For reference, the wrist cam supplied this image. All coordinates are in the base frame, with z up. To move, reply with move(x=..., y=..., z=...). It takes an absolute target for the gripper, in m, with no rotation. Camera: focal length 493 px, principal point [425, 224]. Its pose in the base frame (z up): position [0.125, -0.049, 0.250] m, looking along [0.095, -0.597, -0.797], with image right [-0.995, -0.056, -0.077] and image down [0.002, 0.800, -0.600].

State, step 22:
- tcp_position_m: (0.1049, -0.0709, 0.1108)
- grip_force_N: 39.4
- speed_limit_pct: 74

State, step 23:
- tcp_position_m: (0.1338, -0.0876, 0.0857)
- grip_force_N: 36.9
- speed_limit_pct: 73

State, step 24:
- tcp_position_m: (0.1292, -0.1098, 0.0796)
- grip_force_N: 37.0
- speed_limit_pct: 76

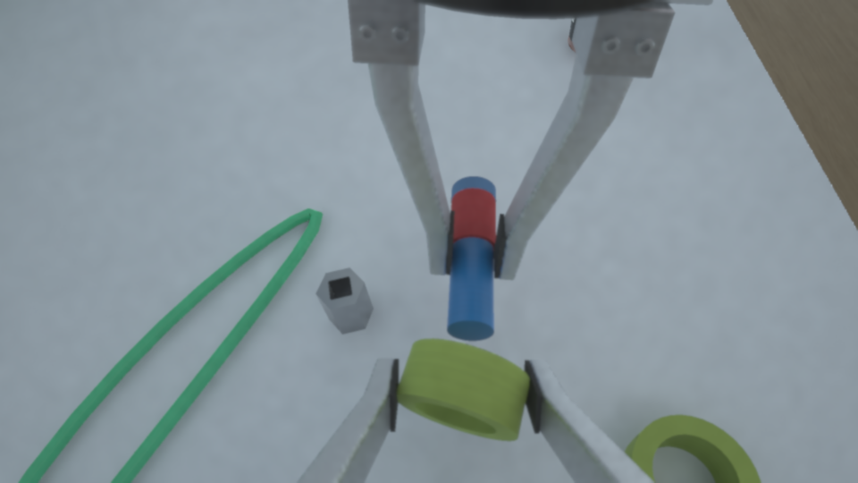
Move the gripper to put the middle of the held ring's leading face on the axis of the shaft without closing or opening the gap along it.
move(x=0.1292, y=-0.1098, z=0.0816)
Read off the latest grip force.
37.0 N
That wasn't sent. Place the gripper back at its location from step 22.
move(x=0.1049, y=-0.0709, z=0.1108)
